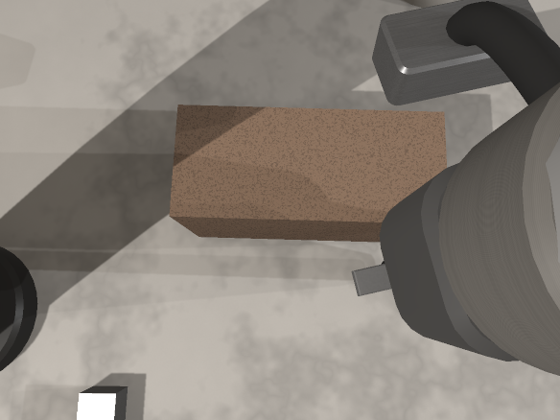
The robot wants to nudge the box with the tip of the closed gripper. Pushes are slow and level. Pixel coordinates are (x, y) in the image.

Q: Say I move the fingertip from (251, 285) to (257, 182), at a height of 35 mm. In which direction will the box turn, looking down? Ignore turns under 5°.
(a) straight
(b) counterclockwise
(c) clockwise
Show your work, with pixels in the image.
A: In the image, it goes mostly up.
The center of mass is at (304, 183).
The push's line passes left of the center of mass.
Pushing up, left of the center of mass, turns it clockwise.
Answer: c
